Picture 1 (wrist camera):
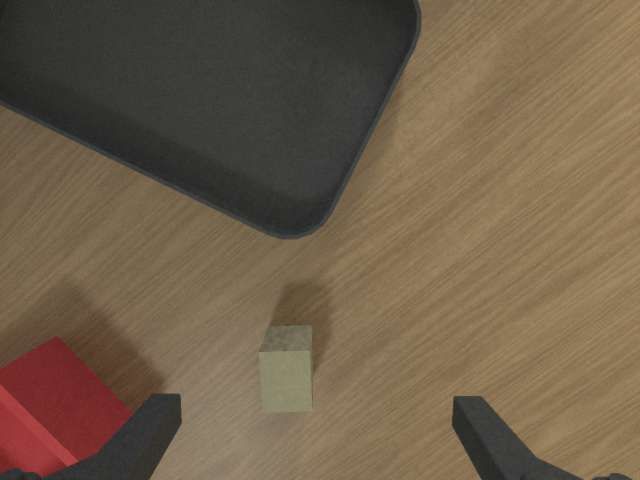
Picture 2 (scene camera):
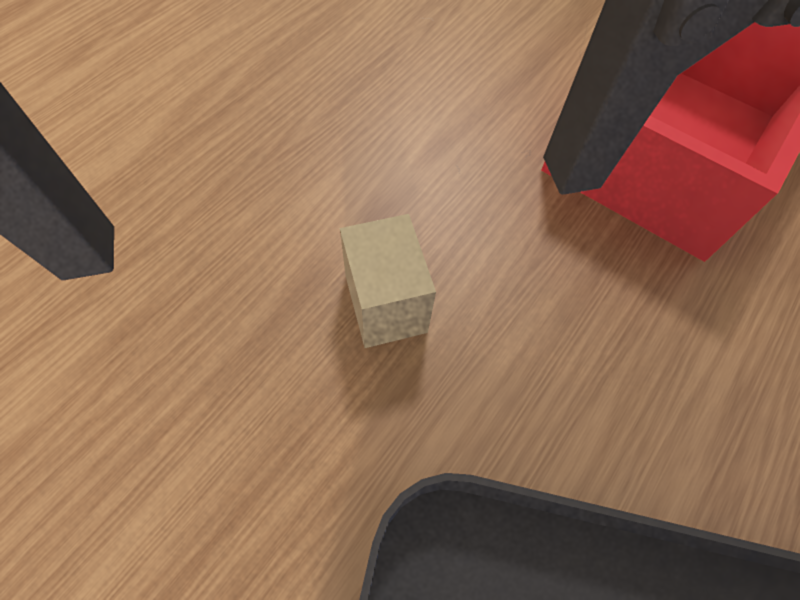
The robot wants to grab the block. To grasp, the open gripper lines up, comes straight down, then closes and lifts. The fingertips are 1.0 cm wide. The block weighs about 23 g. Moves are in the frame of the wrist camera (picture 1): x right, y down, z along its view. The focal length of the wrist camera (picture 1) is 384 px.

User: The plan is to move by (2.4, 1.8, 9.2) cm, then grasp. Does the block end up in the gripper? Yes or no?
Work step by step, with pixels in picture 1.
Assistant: Open fingertips: (290, 366) and (436, 367)
Their height above the table: 1.7 cm
Way in: a finger hits the block at (272, 390).
Answer: No
